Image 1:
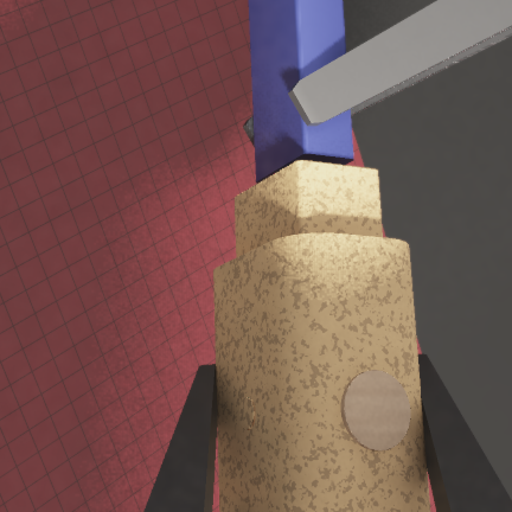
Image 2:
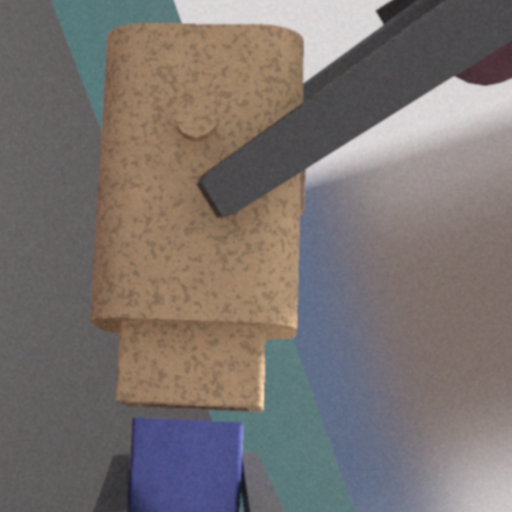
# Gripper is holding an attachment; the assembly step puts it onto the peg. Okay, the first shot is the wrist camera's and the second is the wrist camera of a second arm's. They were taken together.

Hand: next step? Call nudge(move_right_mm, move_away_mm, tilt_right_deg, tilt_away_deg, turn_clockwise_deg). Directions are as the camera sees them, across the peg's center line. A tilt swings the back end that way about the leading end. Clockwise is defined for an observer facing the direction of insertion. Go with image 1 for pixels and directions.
nudge(0.1, 0.5, 0, 0, 0)
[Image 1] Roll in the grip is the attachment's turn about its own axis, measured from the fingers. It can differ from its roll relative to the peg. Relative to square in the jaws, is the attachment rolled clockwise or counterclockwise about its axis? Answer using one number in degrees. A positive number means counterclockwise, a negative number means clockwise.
-29
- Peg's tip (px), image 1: [303, 171]
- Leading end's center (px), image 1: [303, 183]
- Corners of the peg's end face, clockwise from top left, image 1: [254, 183], [304, 152], [355, 159], [302, 188]
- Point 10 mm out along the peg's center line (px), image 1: [306, 223]
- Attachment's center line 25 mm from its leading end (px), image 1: [310, 316]
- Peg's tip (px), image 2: [188, 420]
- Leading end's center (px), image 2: [191, 407]
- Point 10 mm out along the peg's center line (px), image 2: [191, 366]
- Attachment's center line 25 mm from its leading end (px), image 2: [197, 273]
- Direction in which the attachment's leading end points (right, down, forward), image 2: [-0.05, 0.98, -0.18]
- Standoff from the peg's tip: 2.5 mm
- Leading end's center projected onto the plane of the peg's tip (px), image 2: [190, 421]
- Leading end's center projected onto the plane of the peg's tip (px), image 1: [303, 170]
